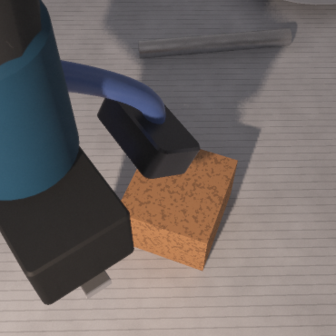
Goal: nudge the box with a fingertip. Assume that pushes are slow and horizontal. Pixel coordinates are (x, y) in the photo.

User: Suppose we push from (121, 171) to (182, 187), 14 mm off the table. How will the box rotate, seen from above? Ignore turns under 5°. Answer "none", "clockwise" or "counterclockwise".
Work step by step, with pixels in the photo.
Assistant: In the photo, it goes mostly right.
The center of mass is at (178, 201). Projected to the push's height, it's at (177, 209).
The push's line passes above the center of mass.
Pushing right, above the center of mass, turns it clockwise.
Answer: clockwise
